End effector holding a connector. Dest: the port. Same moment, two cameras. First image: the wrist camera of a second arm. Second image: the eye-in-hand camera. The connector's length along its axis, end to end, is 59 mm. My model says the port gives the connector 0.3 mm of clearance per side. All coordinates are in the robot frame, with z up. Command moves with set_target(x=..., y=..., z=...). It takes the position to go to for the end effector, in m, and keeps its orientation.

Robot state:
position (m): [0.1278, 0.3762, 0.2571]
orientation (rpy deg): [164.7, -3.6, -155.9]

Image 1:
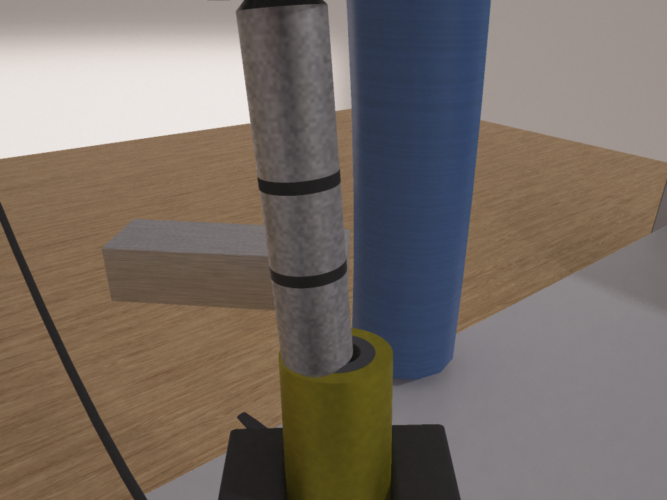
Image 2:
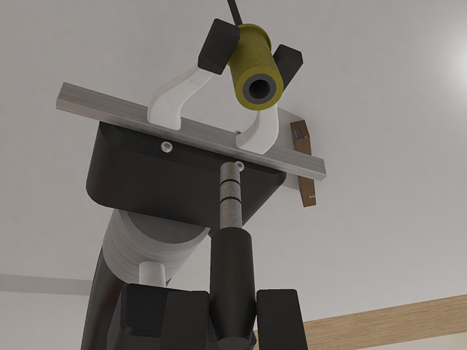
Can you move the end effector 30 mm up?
set_target(x=0.1278, y=0.3762, z=0.2871)
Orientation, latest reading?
[164.7, -3.6, -155.9]
